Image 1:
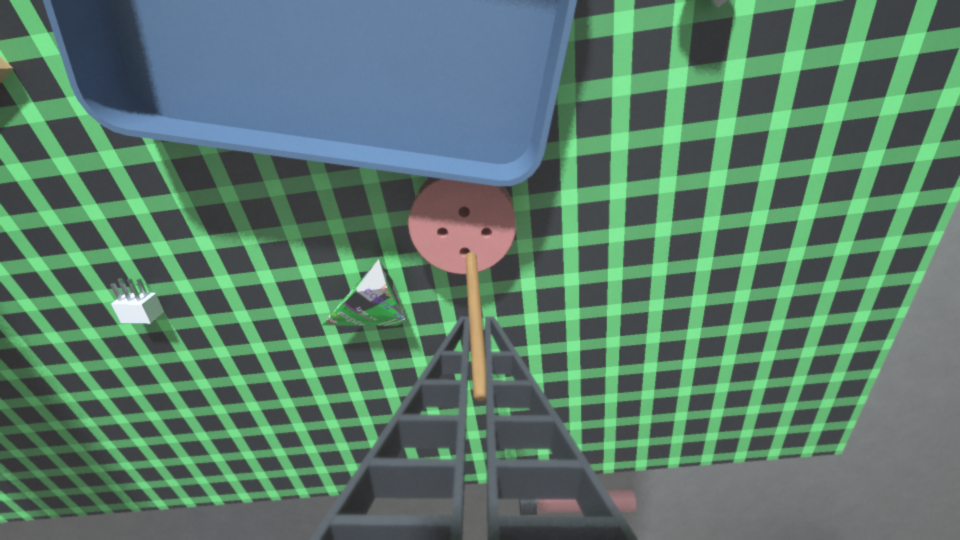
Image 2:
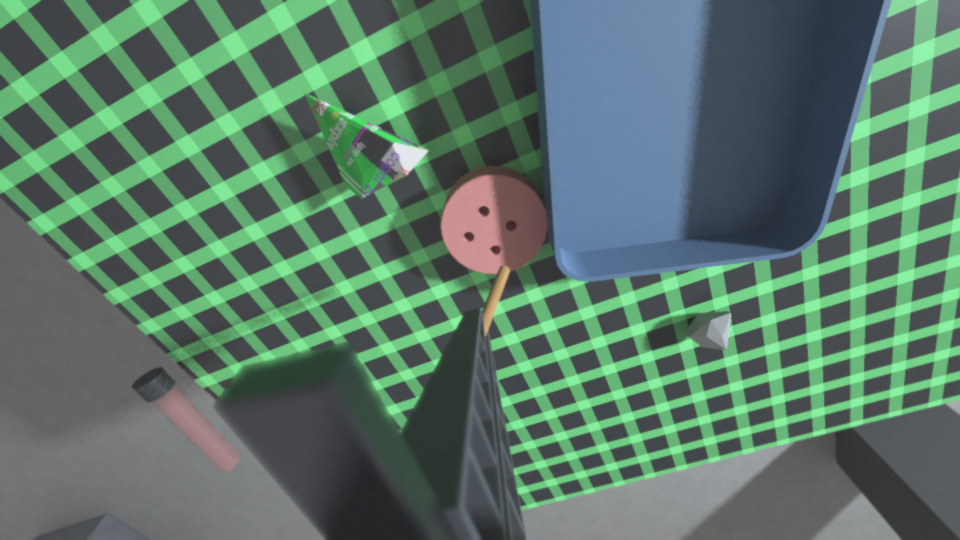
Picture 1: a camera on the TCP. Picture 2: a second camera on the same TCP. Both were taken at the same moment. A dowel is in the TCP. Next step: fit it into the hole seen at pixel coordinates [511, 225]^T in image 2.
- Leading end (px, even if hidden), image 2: (504, 269)
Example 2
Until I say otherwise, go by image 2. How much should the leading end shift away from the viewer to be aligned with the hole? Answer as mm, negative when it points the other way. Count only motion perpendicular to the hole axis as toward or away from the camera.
-4
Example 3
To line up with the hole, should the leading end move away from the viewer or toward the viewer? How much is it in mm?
Toward, 4 mm
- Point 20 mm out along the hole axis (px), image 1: (462, 229)
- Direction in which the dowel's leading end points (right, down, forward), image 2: [0.28, -0.60, 0.75]
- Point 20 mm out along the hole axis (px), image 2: (514, 244)
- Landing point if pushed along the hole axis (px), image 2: (501, 235)
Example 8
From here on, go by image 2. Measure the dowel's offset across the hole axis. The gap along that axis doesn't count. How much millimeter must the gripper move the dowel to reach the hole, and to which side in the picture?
5 mm to the right
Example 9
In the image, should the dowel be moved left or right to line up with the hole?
Right
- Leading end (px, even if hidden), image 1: (471, 255)
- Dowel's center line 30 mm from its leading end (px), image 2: (485, 319)
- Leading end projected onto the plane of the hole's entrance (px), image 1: (472, 223)
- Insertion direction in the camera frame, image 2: [0.00, -0.49, 0.87]
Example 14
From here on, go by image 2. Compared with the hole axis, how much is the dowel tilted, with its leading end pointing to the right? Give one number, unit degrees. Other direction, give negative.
17.2
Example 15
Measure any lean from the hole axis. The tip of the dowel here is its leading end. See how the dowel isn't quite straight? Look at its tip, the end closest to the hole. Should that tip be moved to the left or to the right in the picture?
Left
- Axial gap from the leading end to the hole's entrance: 33 mm
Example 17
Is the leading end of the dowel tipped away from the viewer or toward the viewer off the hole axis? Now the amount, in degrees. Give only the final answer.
Toward, 6.3°
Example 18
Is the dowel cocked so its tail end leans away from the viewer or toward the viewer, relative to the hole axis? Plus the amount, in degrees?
Away, 6.3°
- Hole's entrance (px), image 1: (464, 212)
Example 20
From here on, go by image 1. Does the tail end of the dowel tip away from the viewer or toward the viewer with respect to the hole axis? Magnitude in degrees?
Away, 17.6°
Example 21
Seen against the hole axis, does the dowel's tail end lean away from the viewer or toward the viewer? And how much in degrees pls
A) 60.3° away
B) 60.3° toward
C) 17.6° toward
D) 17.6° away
D
